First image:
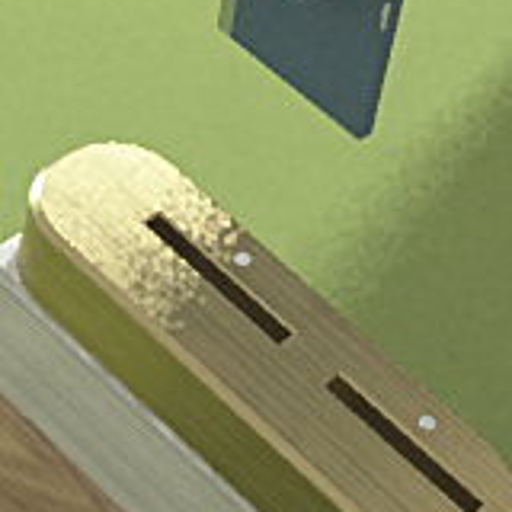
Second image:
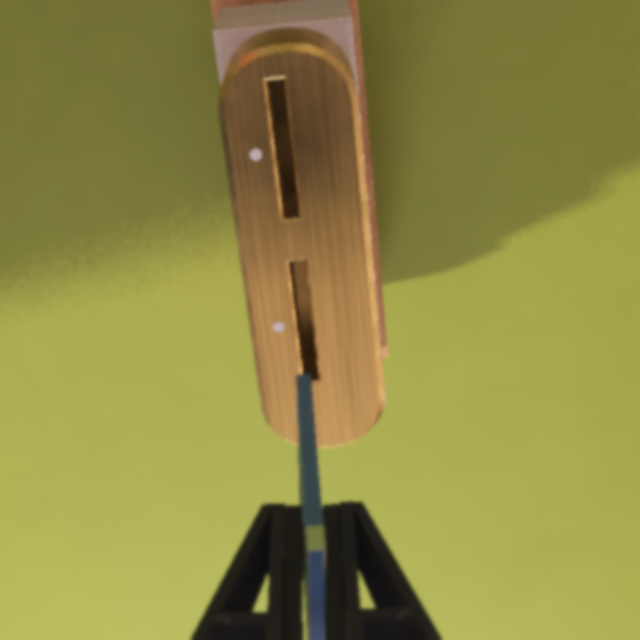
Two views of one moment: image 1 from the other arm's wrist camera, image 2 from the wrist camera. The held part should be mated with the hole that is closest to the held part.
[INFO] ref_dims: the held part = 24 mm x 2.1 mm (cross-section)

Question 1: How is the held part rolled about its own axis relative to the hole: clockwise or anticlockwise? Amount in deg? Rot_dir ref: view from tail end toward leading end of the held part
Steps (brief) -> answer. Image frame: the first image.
Across its leading end, its midline runs from [223, 25] to [364, 138]
Matched to the hole, that would run from [216, 29] to [371, 134]
So it's rolled about 5° clockwise
Answer: clockwise, 5 degrees
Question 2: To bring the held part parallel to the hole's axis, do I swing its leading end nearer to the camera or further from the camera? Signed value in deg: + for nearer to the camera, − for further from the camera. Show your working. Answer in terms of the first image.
If it were straight, the held part would be seen about 49° from end-on
It's seen about 51° from end-on
Its tail end leans 51 - 49 = 2° further from the camera, so its leading end points nearer to the camera
Answer: -2
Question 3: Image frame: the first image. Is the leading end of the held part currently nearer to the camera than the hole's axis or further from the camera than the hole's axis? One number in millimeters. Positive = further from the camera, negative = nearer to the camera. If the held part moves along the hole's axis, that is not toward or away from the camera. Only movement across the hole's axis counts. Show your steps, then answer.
The first image: leading end at [292, 80], hole at [218, 276]
The second image: leading end at [304, 438], hole at [304, 323]
Let g be the gap along the axis, d the offset away from the first image's camera, and s the offset to the right in the first image
s ≈ 0.3 mm
In the first image it looks 24.1 mm out along the axis: 0.67 g + 0.74 d = 24.1
In the second image it looks -0.1 mm across the axis (right is positive): -0.83 d - 0.56 s = -0.1
Solving: g = 36.1 mm, d = -0.1 mm
Answer: -0.1
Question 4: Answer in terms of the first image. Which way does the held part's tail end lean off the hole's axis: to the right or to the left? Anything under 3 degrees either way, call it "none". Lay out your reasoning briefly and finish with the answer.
Leading end at [292, 80]
10 mm back along its center line: [305, 11]
If it were straight, that would be at [315, 16]
The difference has a component of 11.2 px to the left
At about 8.97 px/mm, that's 11.2 / 8.97 = 1.2 mm
Its tail end leans asin(1.2 / 10) = 7° that way, so its leading end points to the right
Answer: left
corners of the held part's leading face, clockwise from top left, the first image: [216, 28], [229, 22], [371, 135], [358, 142]
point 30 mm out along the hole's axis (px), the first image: [276, 115]
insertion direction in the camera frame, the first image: [-0.24, 0.60, 0.76]
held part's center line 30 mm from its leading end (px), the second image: [316, 606]
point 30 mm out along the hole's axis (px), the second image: [305, 417]
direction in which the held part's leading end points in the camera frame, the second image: [-0.08, -0.49, 0.87]
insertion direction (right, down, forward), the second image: [-0.04, -0.38, 0.93]
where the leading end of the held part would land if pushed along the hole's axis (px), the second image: [303, 321]
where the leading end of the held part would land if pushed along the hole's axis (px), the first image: [220, 278]
